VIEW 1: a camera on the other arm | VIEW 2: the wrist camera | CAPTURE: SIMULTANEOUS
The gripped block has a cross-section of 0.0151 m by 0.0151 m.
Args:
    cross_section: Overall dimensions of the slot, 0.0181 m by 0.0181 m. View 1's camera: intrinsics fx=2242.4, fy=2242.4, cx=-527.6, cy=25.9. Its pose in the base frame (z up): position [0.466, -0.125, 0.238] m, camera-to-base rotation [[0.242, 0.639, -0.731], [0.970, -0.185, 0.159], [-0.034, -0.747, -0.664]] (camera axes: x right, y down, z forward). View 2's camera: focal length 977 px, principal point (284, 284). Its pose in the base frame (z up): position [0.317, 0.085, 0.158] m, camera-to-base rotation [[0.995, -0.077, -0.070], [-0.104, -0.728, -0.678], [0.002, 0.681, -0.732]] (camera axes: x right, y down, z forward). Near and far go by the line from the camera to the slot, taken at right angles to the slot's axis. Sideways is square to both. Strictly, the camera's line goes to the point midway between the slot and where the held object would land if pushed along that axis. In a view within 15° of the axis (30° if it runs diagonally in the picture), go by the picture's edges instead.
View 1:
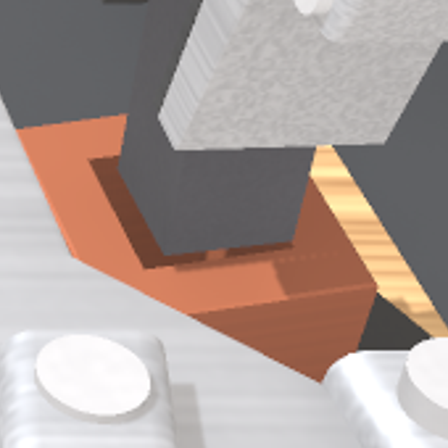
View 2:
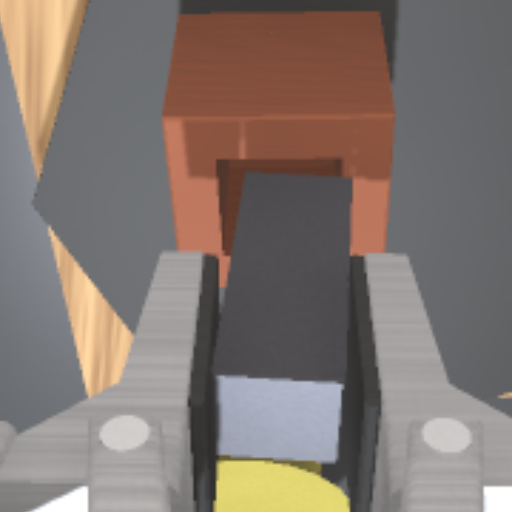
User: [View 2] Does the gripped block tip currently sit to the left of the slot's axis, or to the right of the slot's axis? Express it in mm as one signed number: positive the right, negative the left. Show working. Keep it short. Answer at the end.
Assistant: Tip at (297, 215), slot at (280, 209)
Gap along the axis ≈ 1.9 mm
Pushed straight in, it lands at (297, 207)
Its miss has a component of 17.2 px to the right
Scale that way ≈ 6.78 px/mm
Offset = 17.2 / 6.78 = 2.5 mm
So: +2.5
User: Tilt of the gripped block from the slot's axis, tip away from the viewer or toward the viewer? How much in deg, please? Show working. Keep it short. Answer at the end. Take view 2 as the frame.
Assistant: Tip at (297, 215)
30 mm back along its center line: (282, 366)
If it were straight, that would be at (300, 368)
The difference has a component of 1.5 px toward the viewer
At about 5.46 px/mm, that's 1.5 / 5.46 = 0.3 mm
Its tail end leans asin(0.3 / 30) = 1° that way, so its tip points away from the viewer
So: away, 1 degree
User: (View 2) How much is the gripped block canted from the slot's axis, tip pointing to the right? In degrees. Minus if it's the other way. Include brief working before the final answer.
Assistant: Tip at (297, 215)
30 mm back along its center line: (282, 366)
If it were straight, that would be at (300, 368)
The difference has a component of 17.7 px to the left
At about 8.1 px/mm, that's 17.7 / 8.1 = 2.2 mm
Its tail end leans asin(2.2 / 30) = 4° that way, so its tip points to the right
So: +4
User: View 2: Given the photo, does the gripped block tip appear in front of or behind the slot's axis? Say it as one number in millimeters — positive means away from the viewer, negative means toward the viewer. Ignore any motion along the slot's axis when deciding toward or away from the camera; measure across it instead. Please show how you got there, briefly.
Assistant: View 2: tip at (297, 215), slot at (280, 209)
View 1: tip at (202, 206), slot at (188, 202)
Let g be the gap along the axis, d the offset away from view 2's camera, and s the offset to the right in view 2
s ≈ 2.5 mm
In view 2 it looks 0.9 mm out along the axis: 0.62 g + 0.78 d - 0.01 s = 0.9
In view 1 it looks 0.0 mm out along the axis: 0.72 g - 0.36 d - 0.59 s = 0.0
Solving: g = 1.9 mm, d = -0.3 mm
So: -0.3
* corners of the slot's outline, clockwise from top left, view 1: (87, 159), (230, 139), (294, 248), (143, 269)
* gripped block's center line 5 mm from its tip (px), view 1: (209, 174)
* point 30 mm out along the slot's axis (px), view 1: (237, 11)
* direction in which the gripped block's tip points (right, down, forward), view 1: [0.04, 0.79, 0.61]
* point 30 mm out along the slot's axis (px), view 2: (280, 358)
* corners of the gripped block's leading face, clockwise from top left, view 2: (245, 170), (352, 176), (346, 257), (246, 251)
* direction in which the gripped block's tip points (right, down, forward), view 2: [0.07, -0.67, 0.74]
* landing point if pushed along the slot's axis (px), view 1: (199, 217)
